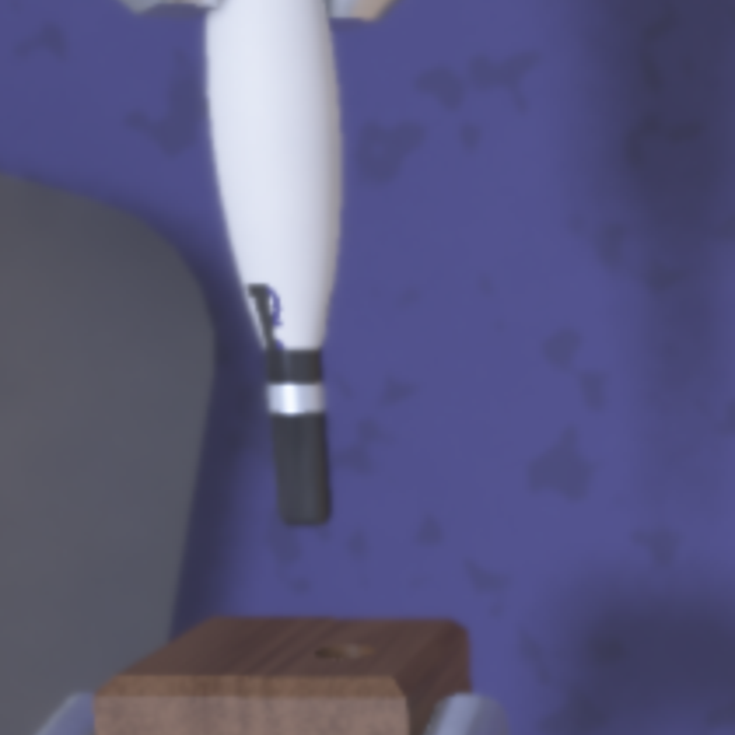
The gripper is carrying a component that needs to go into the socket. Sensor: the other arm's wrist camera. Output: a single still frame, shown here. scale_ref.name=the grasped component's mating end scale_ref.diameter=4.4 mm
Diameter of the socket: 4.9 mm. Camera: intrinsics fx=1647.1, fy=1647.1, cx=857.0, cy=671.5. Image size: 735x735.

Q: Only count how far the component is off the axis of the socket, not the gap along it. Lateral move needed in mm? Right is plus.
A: 2 mm
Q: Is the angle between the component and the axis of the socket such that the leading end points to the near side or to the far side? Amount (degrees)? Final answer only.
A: 0°
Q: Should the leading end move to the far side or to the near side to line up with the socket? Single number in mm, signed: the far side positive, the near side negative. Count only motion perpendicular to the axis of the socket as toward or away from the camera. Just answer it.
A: -5
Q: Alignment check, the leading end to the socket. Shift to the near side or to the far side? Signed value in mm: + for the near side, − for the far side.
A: 5
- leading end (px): (306, 523)
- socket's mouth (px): (345, 651)
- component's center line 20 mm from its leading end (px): (287, 277)
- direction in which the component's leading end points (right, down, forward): [-0.01, 0.97, 0.25]
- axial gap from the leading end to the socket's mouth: 10 mm
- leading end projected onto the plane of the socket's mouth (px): (314, 640)
